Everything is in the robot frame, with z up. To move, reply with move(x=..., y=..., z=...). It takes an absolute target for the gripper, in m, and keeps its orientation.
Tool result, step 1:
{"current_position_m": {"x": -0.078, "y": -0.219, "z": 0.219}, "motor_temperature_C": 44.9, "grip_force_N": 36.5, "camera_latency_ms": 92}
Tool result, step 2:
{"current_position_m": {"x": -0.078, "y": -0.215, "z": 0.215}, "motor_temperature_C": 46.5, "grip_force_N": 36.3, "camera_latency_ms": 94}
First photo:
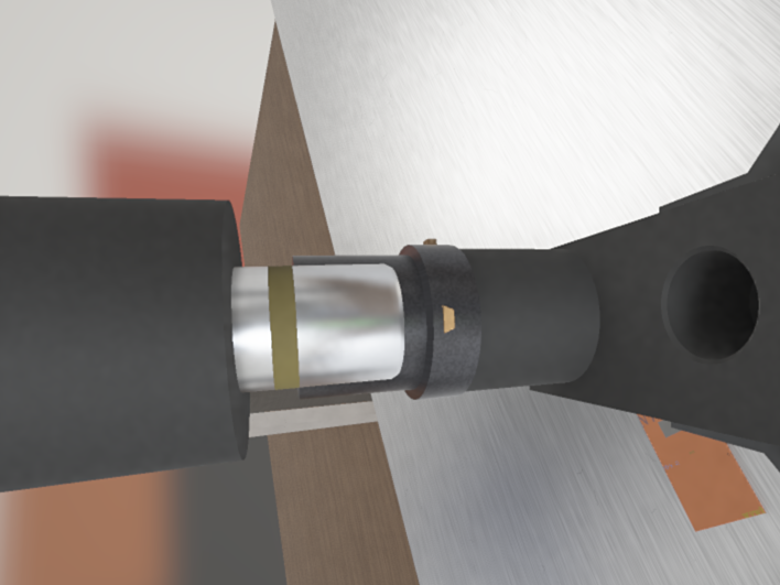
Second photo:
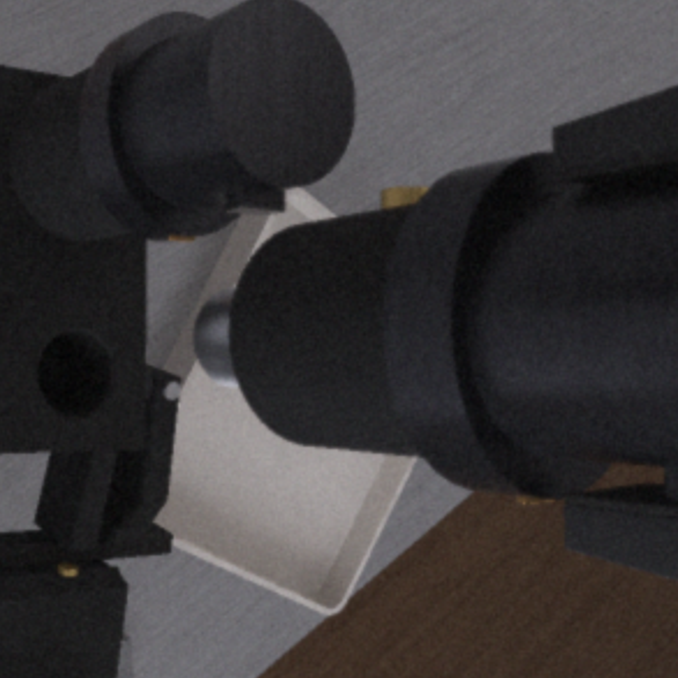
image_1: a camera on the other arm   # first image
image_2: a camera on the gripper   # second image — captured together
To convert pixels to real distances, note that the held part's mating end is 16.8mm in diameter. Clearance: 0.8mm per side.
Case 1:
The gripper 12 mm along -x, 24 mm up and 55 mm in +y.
move(x=-0.090, y=-0.160, z=0.239)
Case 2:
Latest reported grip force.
36.3 N
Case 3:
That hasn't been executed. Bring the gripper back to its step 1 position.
move(x=-0.078, y=-0.219, z=0.219)
